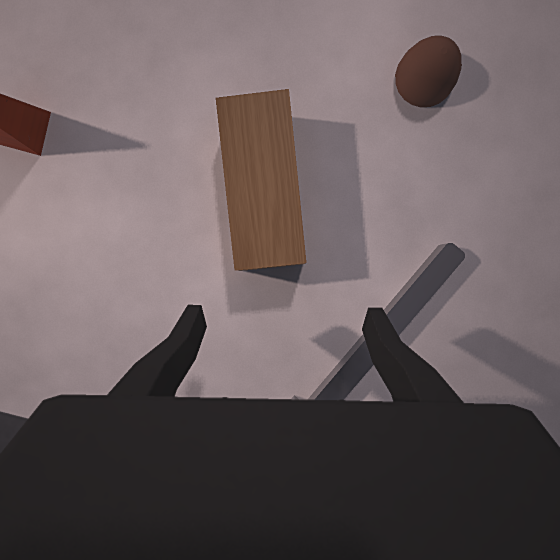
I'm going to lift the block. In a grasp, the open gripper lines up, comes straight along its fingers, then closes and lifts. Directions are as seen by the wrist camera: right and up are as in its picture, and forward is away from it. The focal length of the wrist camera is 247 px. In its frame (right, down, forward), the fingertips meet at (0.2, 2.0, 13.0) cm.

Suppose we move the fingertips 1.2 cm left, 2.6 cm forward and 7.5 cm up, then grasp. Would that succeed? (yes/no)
yes
